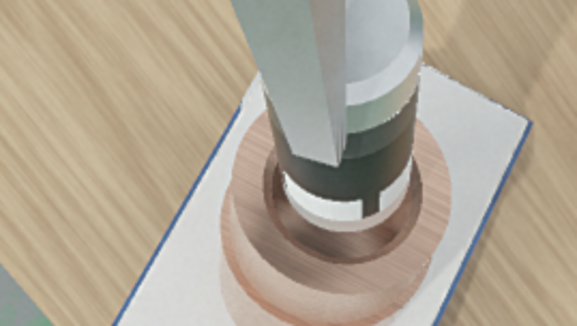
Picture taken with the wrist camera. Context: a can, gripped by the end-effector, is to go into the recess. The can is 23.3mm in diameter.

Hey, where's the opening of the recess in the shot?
(343, 187)

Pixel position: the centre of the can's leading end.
(346, 177)

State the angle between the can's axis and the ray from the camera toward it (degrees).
25

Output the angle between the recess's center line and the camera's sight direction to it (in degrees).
23

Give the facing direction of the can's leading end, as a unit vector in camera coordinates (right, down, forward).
[-0.01, 0.24, 0.97]

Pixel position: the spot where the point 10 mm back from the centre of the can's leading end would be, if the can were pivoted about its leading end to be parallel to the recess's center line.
(354, 154)

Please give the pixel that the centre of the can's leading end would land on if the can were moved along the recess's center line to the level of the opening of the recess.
(342, 186)

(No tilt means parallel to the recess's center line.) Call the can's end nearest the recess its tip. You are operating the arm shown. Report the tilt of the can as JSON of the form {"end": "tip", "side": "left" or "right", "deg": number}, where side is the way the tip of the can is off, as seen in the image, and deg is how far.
{"end": "tip", "side": "right", "deg": 10}

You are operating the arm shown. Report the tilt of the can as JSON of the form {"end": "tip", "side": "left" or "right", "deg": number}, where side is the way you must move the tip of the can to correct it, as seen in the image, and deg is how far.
{"end": "tip", "side": "left", "deg": 10}
